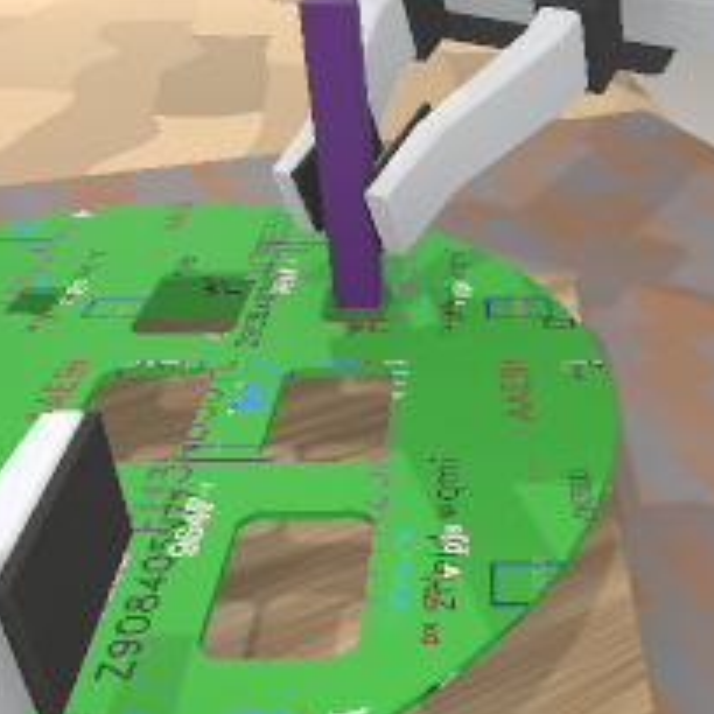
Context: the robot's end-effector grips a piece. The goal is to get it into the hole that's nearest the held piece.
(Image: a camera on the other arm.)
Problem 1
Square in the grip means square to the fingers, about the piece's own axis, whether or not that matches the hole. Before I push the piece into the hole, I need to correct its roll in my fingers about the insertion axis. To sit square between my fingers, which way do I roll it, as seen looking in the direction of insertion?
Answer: Clockwise
